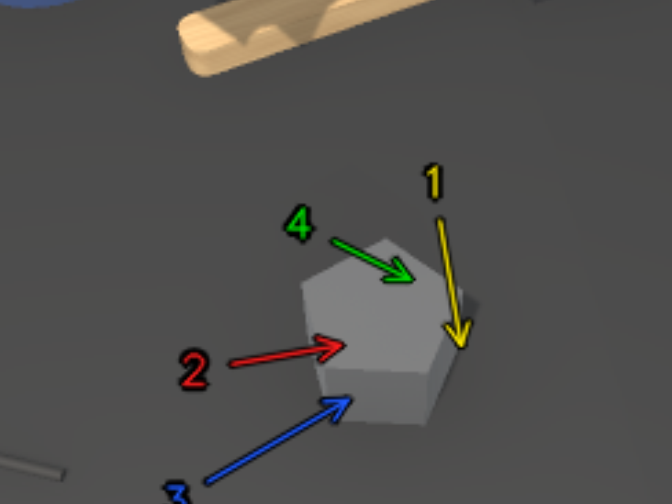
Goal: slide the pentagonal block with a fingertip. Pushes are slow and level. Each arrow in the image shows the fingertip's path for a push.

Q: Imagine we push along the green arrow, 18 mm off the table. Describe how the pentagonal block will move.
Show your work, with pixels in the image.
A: The push goes from [333, 241] to [409, 279].
In the image, it goes mostly right.
The center of mass is at [381, 337].
The push's line passes above the center of mass.
Pushing right, above the center of mass, turns it clockwise.
Answer: It slides, and turns clockwise by about 25° (seen from above).
